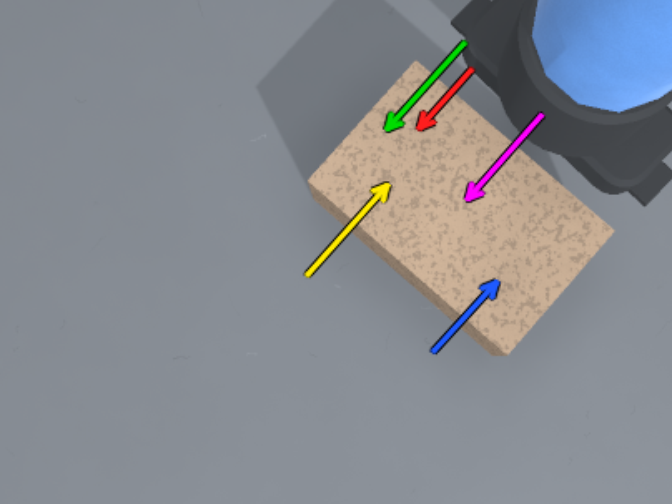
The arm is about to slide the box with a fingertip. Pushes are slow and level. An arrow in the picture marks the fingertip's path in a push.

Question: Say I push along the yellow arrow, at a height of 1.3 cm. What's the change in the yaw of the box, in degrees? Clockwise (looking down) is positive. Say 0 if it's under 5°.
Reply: 21
